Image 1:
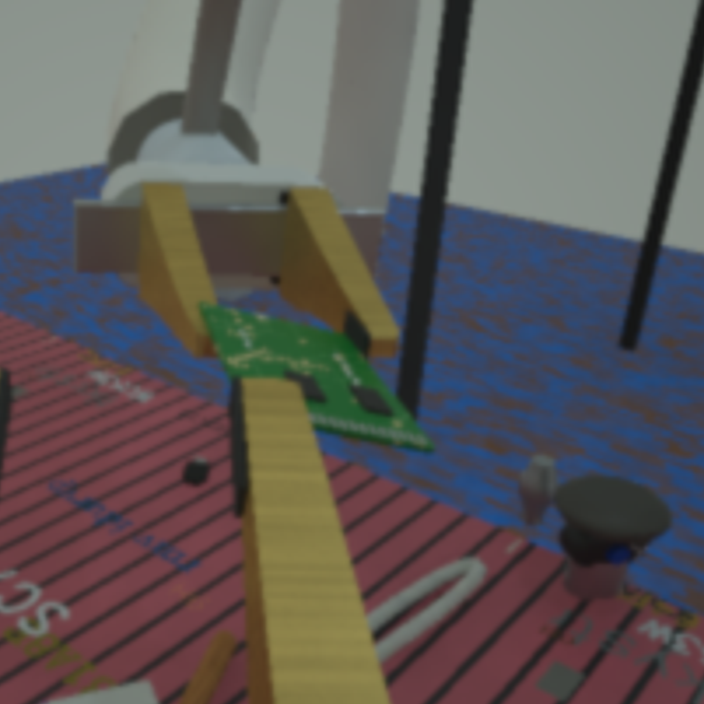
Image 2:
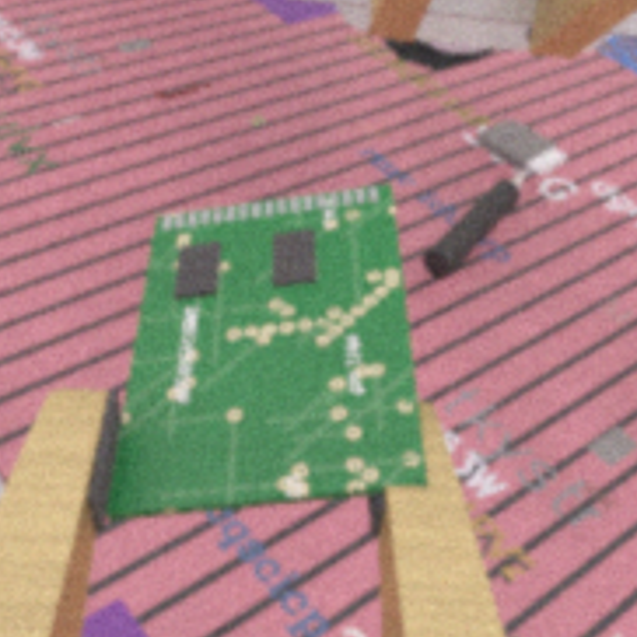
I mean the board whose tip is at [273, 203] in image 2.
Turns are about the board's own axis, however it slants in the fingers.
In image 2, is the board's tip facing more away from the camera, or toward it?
away
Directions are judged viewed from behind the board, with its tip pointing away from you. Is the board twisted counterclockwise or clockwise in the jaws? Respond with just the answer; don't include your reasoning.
counterclockwise
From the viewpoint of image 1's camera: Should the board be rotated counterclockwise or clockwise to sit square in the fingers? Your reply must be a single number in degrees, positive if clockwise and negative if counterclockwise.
-12
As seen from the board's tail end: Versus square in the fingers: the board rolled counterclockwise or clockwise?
counterclockwise
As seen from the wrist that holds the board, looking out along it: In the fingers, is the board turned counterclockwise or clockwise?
counterclockwise
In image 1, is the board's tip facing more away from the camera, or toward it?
toward
